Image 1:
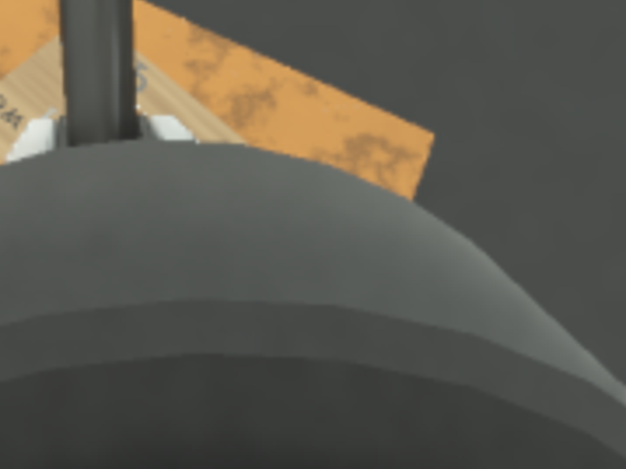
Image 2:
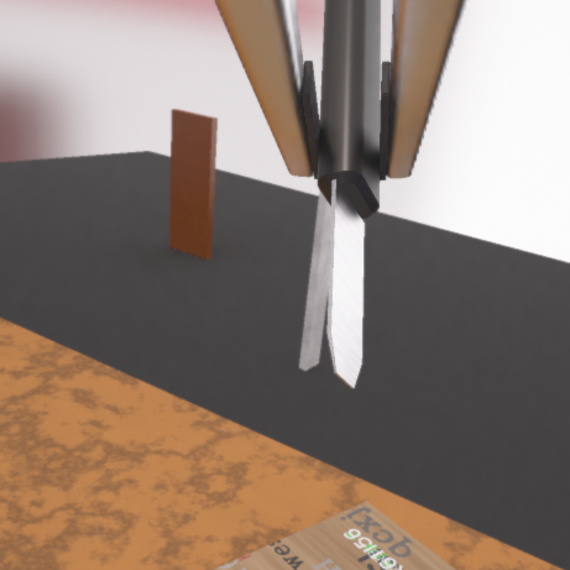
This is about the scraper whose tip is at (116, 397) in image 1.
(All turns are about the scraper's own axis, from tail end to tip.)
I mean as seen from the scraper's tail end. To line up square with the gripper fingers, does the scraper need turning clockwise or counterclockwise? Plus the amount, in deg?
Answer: counterclockwise, 19.4°
